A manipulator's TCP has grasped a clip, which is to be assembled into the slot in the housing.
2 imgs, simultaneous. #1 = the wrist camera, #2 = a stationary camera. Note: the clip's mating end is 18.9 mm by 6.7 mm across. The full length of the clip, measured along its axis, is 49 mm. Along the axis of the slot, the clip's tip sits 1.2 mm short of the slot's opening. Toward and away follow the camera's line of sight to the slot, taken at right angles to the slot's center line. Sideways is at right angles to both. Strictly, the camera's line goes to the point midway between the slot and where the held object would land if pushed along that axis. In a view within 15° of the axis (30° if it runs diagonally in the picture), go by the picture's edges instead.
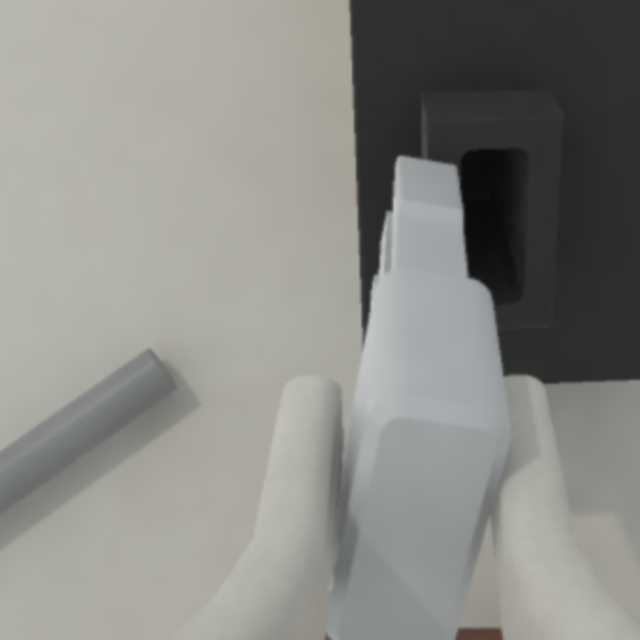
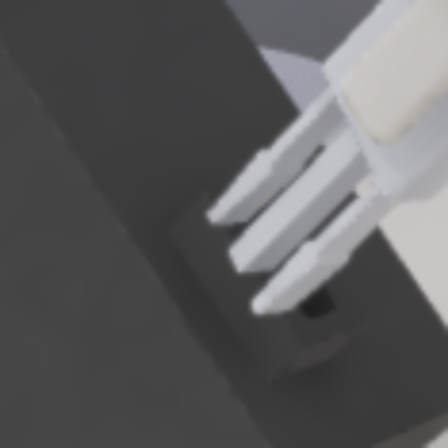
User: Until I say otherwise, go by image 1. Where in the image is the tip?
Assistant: [413, 228]
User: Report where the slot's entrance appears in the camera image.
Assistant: [493, 229]
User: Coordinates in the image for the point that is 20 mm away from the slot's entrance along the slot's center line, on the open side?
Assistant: [518, 320]
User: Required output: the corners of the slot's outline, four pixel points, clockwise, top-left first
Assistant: [460, 149], [530, 147], [524, 303], [458, 306]
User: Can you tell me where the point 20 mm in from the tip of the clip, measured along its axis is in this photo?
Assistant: [413, 322]
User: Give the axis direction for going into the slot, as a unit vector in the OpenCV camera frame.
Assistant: [-0.05, -0.41, 0.91]
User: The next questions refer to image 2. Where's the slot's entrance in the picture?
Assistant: [286, 259]
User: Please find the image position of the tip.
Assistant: [249, 261]
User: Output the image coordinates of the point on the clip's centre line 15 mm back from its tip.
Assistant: [310, 200]
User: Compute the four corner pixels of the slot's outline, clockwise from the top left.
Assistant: [232, 208], [264, 198], [339, 309], [308, 321]
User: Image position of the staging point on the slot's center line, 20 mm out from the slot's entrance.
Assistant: [373, 175]
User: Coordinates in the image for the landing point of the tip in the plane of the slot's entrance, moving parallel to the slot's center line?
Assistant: [244, 266]
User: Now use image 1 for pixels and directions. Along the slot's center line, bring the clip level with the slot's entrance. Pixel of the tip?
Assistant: [412, 224]
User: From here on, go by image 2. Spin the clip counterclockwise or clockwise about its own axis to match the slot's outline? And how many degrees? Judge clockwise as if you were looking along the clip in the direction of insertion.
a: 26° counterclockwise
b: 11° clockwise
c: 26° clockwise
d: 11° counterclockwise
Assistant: d
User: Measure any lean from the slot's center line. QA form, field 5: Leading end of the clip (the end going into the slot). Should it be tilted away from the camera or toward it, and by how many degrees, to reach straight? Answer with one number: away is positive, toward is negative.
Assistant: -3°
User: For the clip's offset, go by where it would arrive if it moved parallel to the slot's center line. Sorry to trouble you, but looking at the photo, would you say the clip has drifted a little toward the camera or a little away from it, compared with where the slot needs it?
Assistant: toward
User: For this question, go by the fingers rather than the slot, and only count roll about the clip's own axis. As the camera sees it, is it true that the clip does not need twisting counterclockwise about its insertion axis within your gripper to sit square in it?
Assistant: No
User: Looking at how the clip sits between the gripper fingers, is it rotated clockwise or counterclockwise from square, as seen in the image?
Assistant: Clockwise
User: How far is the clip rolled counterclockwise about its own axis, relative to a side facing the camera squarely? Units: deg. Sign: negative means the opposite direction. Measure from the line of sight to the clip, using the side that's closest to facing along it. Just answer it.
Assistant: -28
